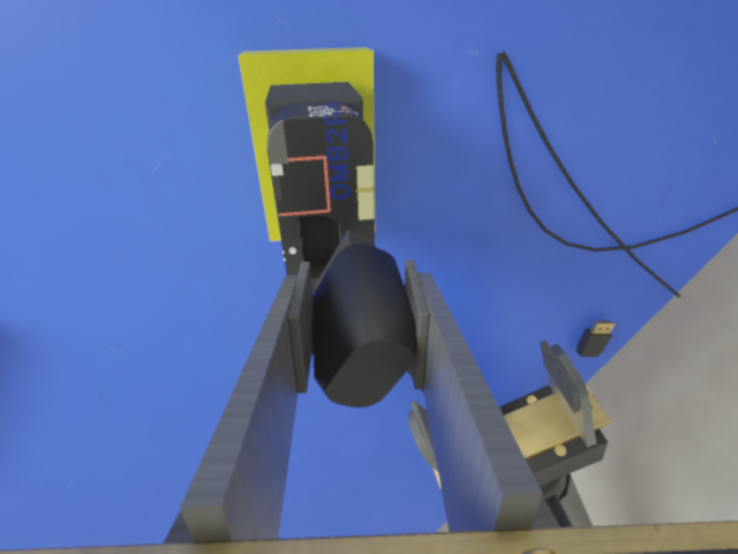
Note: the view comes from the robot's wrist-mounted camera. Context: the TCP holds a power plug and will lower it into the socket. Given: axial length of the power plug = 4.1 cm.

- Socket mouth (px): [322, 247]
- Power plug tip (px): [349, 264]
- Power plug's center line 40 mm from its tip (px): [368, 373]
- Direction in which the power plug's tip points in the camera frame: [-0.14, -0.61, 0.78]
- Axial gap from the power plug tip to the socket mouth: 12 mm
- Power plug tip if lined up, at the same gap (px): [324, 267]
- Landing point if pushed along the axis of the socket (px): [344, 245]
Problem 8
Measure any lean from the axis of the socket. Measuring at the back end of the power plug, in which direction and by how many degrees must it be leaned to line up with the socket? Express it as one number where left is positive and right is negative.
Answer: -2°
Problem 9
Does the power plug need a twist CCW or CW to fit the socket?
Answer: It needs a 30° twist CCW.
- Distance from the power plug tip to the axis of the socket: 7 mm
